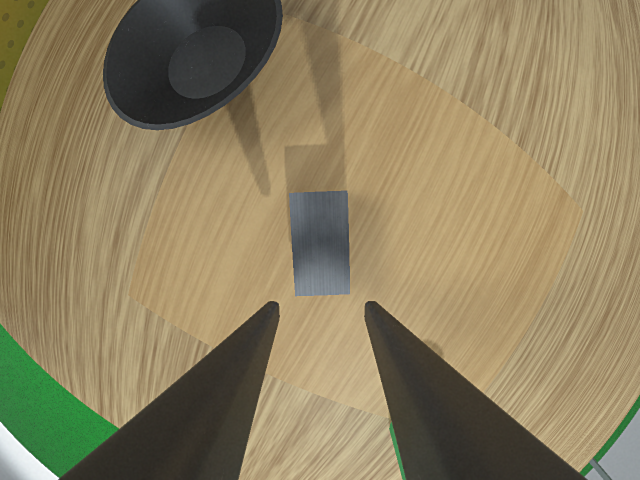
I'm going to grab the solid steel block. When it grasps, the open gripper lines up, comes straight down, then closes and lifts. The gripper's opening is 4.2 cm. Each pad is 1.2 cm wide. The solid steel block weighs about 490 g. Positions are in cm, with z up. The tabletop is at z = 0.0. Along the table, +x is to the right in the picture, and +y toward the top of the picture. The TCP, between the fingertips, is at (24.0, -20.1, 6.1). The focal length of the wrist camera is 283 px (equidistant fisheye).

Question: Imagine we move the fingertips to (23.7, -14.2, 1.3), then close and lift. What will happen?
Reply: It's held firmly, and lifts cleanly.
